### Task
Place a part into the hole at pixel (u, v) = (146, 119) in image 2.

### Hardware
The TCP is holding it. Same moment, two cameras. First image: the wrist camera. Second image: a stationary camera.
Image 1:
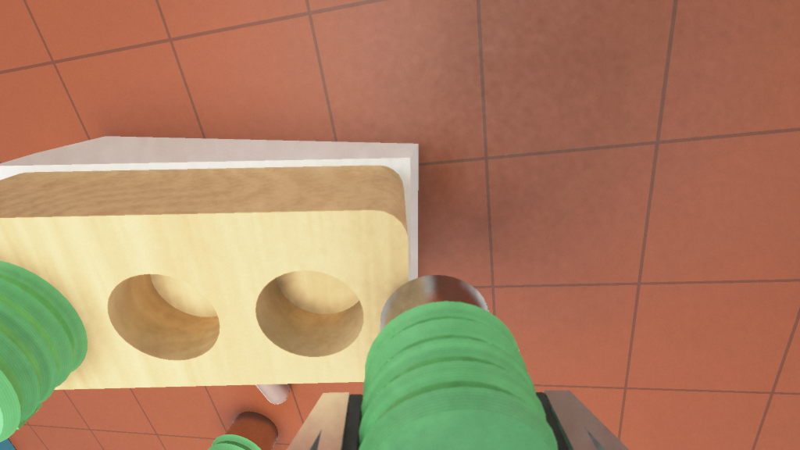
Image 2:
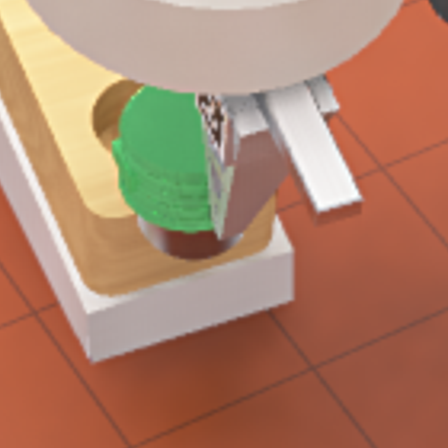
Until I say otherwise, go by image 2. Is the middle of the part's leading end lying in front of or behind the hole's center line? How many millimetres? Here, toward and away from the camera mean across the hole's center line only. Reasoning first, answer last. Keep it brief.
Image 2: leading end at (192, 216), hole at (146, 119)
Image 1: leading end at (434, 318), hole at (310, 316)
Let g be the gap along the axis, d the offset away from image 2's camera, and s the offset to the right in image 2
s ≈ 11.8 mm
In image 2 it looks -20.8 mm out along the axis: 0.58 g + 0.81 d - 0.01 s = -20.8
In image 1 it looks 27.2 mm across the axis (right is positive): -1.0 d + 0.08 s = 27.2
Solving: g = 1.0 mm, d = -26.3 mm
Final answer: 26.3 mm in front
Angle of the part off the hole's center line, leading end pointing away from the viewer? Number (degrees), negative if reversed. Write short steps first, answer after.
Leading end at (192, 216)
30 mm back along its center line: (198, 138)
If it were straight, that would be at (199, 138)
The difference has a component of 0.2 px away from the viewer
At about 3.82 px/mm, that's 0.2 / 3.82 = 0.1 mm
Its back end leans asin(0.1 / 30) = 0° that way
Final answer: 0
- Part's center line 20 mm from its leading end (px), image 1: (444, 388)
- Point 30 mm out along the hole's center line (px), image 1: (273, 434)
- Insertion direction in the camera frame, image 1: [-0.02, -0.42, 0.91]
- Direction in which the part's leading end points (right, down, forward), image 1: [-0.01, -0.43, 0.90]
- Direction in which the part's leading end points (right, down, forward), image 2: [-0.10, 0.51, 0.85]
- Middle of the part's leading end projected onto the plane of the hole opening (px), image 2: (192, 219)
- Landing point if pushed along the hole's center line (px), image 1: (433, 314)
